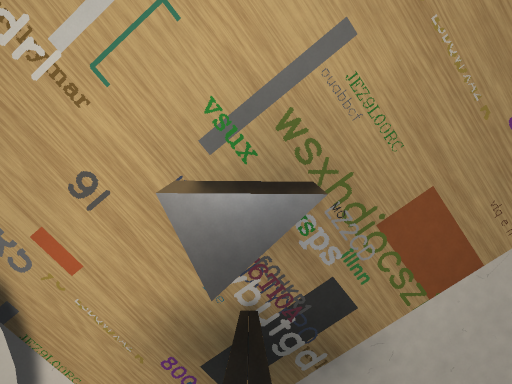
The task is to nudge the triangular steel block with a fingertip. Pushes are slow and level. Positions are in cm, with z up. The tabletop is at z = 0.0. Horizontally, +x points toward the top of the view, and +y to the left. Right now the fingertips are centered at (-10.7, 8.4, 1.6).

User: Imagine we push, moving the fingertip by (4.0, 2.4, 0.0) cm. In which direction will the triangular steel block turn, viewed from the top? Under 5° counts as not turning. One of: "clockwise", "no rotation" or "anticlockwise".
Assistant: clockwise
